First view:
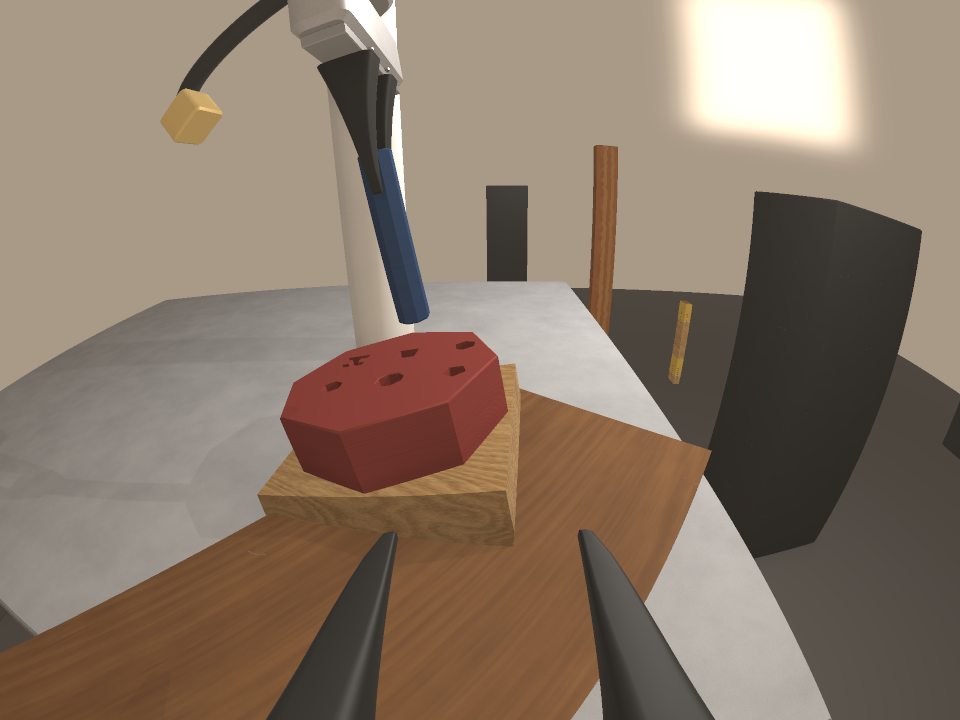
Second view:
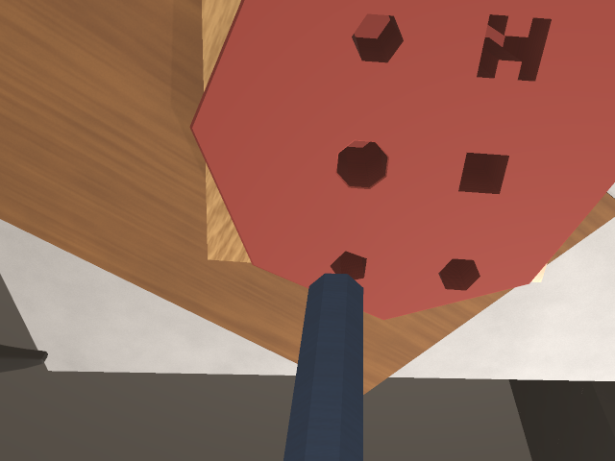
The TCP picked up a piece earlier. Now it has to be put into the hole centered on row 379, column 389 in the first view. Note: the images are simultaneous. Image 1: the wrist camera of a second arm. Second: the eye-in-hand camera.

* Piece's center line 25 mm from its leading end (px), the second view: [332, 346]
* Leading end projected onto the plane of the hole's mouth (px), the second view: [334, 235]
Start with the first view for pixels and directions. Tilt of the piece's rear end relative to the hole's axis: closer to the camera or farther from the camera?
Closer
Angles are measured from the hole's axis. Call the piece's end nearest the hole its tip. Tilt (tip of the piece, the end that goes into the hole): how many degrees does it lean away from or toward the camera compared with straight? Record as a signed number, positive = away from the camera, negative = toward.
3°
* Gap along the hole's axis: 37 mm
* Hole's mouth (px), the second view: [362, 165]
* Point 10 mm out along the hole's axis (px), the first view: [384, 364]
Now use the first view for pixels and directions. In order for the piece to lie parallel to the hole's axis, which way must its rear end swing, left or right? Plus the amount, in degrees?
1 degree right
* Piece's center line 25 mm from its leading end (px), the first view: [404, 276]
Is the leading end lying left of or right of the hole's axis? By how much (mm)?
24 mm right
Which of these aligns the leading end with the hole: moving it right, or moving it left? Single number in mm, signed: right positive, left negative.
-24
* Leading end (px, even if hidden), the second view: [336, 294]
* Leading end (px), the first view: [415, 318]
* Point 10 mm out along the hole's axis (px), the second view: [363, 176]
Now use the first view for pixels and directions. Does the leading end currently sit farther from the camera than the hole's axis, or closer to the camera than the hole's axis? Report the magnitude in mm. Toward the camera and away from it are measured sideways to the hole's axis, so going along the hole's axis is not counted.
17 mm closer
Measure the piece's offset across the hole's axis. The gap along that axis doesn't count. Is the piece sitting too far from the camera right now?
No
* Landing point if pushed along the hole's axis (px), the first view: [430, 378]
